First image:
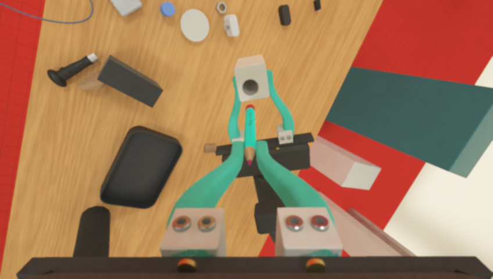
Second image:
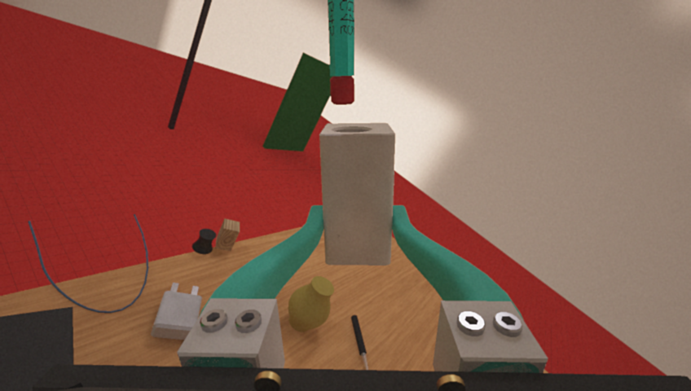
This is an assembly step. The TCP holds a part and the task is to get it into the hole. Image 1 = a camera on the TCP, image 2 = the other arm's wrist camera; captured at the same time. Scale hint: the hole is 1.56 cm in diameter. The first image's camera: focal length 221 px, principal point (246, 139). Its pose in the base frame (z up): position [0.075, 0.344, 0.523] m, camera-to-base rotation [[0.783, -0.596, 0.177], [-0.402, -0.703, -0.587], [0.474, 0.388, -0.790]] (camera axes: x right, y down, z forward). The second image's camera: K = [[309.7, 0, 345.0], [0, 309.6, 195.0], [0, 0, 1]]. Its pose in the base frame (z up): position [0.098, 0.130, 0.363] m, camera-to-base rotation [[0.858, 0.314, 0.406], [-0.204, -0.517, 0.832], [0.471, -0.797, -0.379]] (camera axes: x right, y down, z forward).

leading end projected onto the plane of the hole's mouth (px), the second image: (343, 135)
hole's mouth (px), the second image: (351, 129)
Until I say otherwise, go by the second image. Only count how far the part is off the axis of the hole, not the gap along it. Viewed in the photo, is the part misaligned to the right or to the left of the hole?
Left
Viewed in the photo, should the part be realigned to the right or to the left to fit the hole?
Right
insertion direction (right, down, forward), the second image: [0.02, 0.94, 0.35]
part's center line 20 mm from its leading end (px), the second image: (341, 43)
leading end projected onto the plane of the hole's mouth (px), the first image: (250, 104)
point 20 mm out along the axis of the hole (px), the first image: (250, 93)
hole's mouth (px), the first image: (250, 88)
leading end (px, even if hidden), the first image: (250, 108)
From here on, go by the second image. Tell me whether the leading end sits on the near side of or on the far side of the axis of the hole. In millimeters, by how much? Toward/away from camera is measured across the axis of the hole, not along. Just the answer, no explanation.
near side, 16 mm
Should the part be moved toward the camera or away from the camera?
away from the camera
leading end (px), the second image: (342, 104)
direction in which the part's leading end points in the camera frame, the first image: [0.02, -0.47, 0.88]
